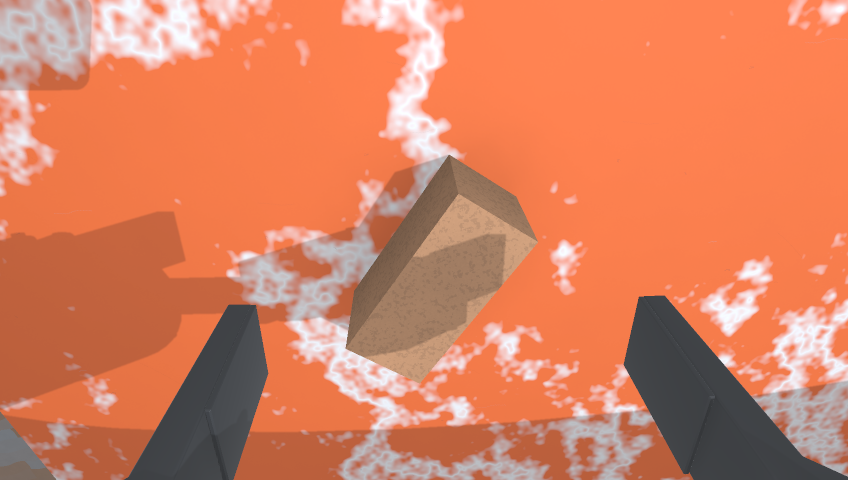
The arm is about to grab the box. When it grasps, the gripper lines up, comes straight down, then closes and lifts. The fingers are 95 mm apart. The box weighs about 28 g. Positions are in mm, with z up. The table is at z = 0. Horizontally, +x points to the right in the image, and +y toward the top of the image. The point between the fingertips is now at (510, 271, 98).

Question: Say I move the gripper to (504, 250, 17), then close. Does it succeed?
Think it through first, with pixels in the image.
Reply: Open fingertips: (302, 257) and (532, 253)
Their height above the table: 17 mm
Way in: clear.
The fingers overlap it by 24 mm from their tips.
Width at the pads: 49 mm
Once gripped, the pads press on it head-on.
Weight: about 28 g
Center of mass: (434, 269), 6 mm horizontally from the middle of where it's gripped
The pads can hold that.
Answer: Yes.

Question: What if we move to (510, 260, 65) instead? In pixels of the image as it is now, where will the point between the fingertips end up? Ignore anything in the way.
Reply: (440, 299)

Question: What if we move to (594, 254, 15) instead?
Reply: (633, 239)

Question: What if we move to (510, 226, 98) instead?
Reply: (445, 458)

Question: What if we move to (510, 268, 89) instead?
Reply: (445, 325)

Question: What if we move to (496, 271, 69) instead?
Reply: (397, 277)

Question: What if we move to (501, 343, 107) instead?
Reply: (414, 45)

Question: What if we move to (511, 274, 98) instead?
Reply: (452, 326)

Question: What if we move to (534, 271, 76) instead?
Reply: (526, 286)
